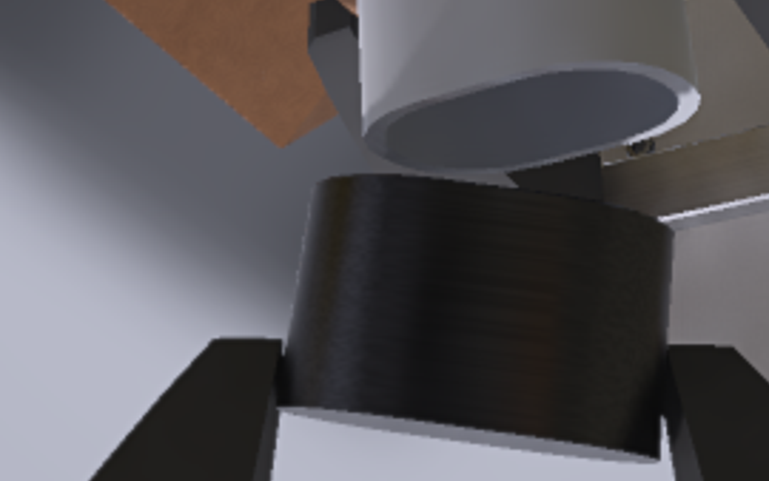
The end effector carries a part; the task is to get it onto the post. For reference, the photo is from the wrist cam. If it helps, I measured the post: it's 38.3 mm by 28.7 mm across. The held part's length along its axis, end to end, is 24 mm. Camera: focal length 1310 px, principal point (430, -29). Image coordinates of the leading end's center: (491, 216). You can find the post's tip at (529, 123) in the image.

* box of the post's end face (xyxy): [364, 61, 700, 174]
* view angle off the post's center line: 70 degrees
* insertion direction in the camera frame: [-0.06, -0.89, 0.45]
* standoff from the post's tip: 8.4 mm
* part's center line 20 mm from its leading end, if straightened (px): (506, 396)
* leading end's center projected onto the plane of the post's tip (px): (485, 146)
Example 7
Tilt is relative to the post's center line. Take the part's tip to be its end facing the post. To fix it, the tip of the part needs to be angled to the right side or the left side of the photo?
It needs to be angled to the left side.
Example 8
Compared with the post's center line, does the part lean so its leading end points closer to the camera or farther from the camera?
closer
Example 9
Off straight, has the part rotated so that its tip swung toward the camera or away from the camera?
Toward the camera
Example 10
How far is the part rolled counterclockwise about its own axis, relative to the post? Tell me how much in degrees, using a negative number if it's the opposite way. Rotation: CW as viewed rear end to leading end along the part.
-33
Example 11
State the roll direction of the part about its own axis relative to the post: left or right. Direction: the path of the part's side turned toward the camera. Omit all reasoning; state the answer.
right
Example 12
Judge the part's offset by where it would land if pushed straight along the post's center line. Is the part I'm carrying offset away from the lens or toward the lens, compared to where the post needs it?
It's offset away from the lens.
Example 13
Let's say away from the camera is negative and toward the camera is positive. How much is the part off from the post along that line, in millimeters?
-6.5 mm
